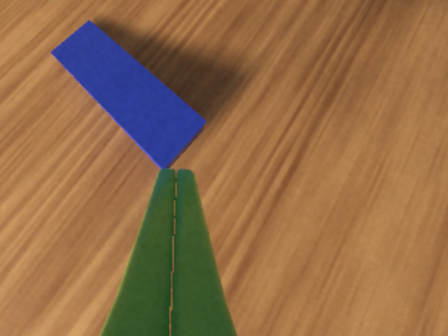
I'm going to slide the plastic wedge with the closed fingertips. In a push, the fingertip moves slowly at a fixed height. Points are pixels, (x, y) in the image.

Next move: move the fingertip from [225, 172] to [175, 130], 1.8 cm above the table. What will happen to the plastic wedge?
It slides along with almost no turn.
